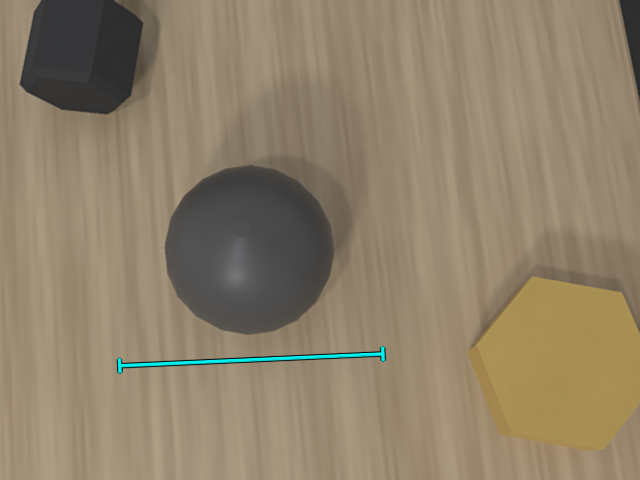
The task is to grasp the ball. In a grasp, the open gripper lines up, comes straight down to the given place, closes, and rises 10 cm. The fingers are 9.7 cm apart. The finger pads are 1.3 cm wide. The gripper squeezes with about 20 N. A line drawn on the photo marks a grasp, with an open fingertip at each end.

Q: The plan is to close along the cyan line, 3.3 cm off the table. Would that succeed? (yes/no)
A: no
